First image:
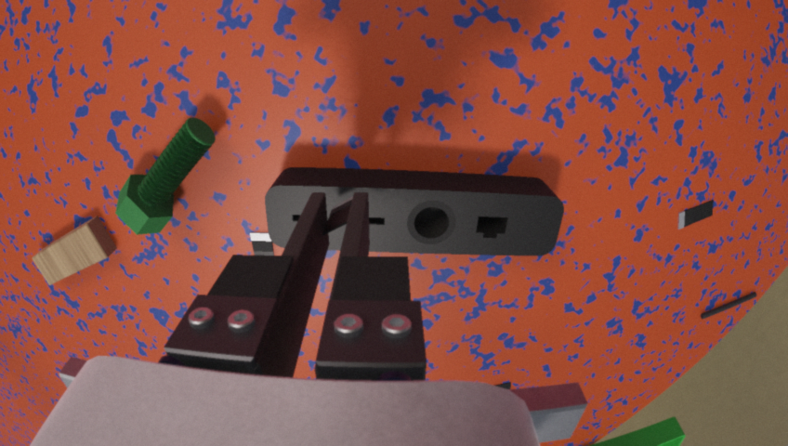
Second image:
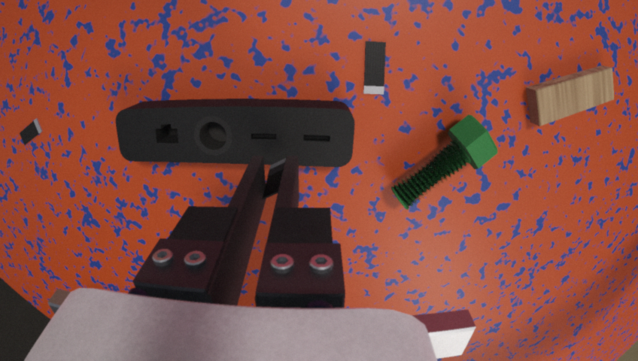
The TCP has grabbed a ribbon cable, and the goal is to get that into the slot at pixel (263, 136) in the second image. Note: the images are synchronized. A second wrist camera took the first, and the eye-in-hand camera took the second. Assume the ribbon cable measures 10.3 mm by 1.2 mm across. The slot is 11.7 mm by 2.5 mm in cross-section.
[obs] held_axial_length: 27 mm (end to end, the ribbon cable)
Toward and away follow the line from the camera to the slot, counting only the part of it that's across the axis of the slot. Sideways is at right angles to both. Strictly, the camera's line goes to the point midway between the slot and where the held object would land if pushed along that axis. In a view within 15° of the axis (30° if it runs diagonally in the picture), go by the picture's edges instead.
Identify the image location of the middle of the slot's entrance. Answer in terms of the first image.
x=369, y=220

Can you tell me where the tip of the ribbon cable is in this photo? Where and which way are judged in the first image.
x=345, y=201

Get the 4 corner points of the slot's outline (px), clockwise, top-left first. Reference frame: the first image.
x=354, y=217, x=384, y=218, x=383, y=224, x=354, y=223

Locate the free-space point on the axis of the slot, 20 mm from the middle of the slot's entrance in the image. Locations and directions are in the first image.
x=366, y=246

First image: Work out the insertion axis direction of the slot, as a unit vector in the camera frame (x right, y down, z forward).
[0.00, -0.45, 0.89]

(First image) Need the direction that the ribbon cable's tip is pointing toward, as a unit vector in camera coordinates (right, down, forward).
[-0.01, -0.34, 0.94]

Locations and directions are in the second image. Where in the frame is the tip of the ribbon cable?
x=280, y=161

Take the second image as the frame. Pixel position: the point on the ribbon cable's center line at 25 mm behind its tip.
x=273, y=191

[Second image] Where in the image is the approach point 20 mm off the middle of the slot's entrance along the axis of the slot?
x=255, y=150

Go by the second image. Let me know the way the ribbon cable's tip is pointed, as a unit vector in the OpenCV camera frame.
[0.00, -0.51, 0.86]

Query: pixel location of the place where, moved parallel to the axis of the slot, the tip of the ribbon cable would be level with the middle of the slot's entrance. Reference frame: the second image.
x=281, y=158

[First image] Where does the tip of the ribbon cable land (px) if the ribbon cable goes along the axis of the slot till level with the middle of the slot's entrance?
x=347, y=196

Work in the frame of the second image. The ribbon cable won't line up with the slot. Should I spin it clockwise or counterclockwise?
Spin it 30° clockwise.

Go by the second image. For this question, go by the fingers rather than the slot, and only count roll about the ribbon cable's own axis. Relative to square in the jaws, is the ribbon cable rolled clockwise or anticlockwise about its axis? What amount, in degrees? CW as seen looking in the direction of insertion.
anticlockwise, 27°

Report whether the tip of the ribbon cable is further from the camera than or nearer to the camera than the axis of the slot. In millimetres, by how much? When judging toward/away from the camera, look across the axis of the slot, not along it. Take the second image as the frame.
further, 6 mm

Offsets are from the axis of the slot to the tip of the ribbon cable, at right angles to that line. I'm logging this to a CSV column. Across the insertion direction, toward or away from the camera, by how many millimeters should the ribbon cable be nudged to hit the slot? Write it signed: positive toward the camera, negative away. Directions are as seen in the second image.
6

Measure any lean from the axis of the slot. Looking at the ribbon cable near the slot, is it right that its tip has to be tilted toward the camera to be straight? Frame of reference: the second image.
No

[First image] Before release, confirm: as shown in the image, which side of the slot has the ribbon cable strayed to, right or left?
Left

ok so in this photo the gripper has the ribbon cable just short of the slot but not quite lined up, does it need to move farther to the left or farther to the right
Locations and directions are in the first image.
farther to the right
